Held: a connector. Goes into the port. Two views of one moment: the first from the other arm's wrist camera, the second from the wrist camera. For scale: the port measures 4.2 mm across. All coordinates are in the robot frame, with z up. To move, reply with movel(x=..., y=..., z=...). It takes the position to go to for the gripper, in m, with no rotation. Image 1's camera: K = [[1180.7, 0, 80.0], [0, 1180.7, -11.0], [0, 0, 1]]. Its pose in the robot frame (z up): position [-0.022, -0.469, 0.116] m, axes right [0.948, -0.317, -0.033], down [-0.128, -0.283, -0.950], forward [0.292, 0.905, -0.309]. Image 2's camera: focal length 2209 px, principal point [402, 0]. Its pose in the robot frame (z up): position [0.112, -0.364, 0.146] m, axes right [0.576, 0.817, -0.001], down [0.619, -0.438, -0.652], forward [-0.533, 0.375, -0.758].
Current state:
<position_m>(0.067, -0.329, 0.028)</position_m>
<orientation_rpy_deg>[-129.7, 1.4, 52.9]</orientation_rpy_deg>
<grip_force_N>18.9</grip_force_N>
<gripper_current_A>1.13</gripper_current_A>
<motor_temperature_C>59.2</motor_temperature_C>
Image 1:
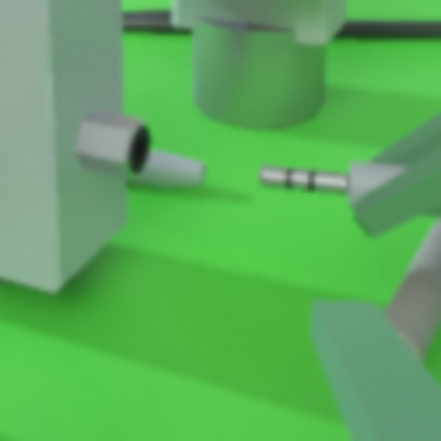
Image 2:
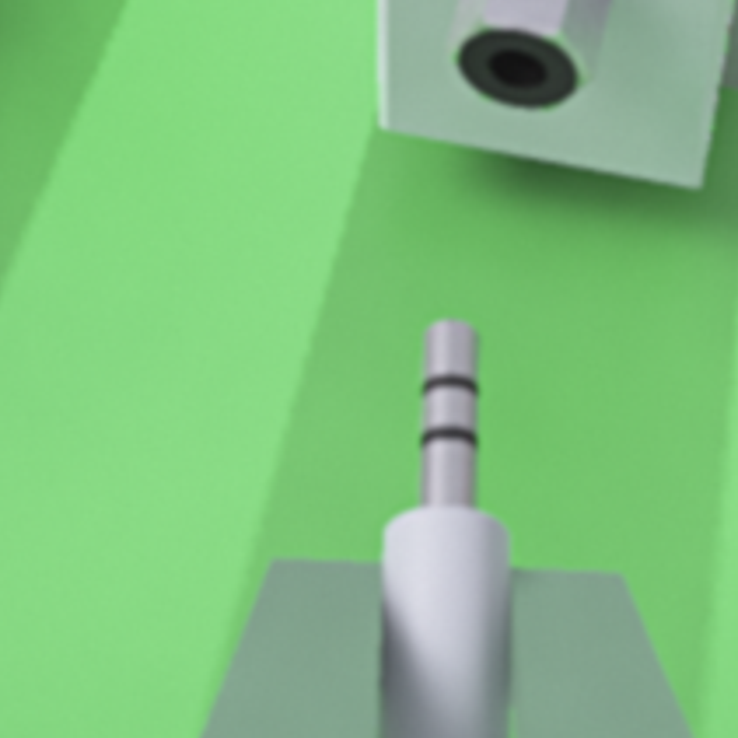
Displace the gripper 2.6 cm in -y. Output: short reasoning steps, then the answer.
Now at (0.067, -0.329, 0.028)
Move by (0.000, -0.026, 0.000)
x: 0.067 + 0.000 = 0.067
y: -0.329 - 0.026 = -0.355
z: 0.028 + 0.000 = 0.028
=> movel(x=0.067, y=-0.355, z=0.028)
